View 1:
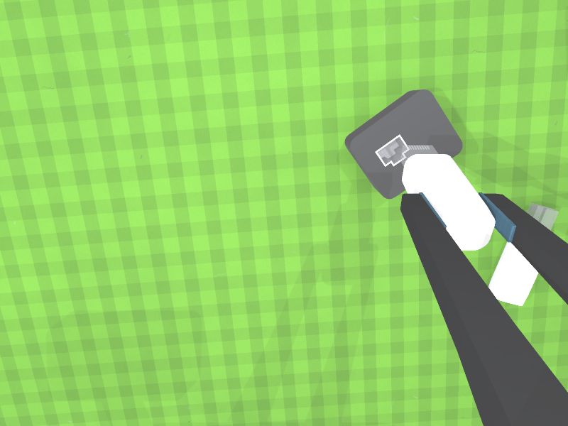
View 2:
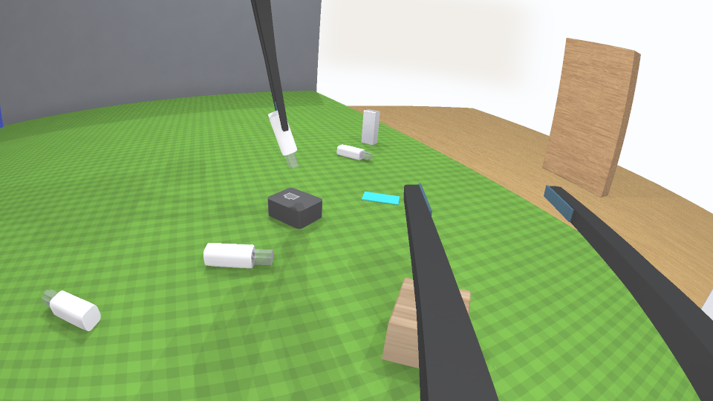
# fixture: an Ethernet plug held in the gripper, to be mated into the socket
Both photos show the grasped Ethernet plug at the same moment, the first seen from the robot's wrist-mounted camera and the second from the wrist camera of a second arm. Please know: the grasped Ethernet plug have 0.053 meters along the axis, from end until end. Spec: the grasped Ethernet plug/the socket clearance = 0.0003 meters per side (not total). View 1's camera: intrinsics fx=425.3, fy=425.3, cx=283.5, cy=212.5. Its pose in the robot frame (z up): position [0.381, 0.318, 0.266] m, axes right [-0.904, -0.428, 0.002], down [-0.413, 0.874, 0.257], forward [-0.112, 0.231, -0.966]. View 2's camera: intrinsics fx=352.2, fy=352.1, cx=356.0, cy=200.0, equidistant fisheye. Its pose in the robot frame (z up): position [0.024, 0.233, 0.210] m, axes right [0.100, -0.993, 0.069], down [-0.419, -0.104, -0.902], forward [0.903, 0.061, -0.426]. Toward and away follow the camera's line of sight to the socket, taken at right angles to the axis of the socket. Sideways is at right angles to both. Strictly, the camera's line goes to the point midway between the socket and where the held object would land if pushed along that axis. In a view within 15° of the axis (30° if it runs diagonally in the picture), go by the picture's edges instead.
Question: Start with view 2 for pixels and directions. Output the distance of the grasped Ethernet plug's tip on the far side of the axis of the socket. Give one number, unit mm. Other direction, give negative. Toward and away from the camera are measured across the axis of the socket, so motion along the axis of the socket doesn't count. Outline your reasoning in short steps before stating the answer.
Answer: View 2: tip at (294, 165), socket at (291, 196)
View 1: tip at (416, 152), socket at (392, 150)
Let g be the gap along the axis, d the offset away from view 2's camera, and s the offset to the right in view 2
s ≈ 3.1 mm
In view 2 it looks 28.7 mm out along the axis: 0.91 g + 0.42 d = 28.7
In view 1 it looks 8.6 mm out along the axis: 0.27 g - 0.93 d - 0.24 s = 8.6
Solving: g = 31.9 mm, d = -0.8 mm
Answer: -0.8
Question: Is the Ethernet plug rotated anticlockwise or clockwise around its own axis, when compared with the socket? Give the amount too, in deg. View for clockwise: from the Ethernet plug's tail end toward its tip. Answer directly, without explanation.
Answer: clockwise, 36 degrees
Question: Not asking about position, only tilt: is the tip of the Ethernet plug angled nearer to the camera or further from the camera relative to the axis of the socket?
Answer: further
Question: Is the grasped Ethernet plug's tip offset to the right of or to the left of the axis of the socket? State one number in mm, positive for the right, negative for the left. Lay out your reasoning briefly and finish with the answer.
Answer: Tip at (294, 165), socket at (291, 196)
Gap along the axis ≈ 32.0 mm
Pushed straight in, it lands at (294, 196)
Its miss has a component of 3.2 px to the right
Scale that way ≈ 1.03 px/mm
Offset = 3.2 / 1.03 = 3.1 mm
Answer: 3.1
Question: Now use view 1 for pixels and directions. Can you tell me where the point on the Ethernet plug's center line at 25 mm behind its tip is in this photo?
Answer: (434, 184)
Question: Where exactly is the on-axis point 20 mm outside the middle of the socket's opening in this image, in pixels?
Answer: (404, 156)
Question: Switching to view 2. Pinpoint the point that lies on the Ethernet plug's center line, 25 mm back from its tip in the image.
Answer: (285, 141)
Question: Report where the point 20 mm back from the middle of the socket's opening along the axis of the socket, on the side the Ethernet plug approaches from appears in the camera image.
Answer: (291, 176)
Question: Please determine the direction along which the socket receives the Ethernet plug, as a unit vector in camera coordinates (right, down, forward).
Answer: [-0.07, 0.90, 0.43]
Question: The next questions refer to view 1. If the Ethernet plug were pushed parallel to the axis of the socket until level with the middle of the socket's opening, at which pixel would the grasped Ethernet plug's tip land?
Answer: (395, 144)
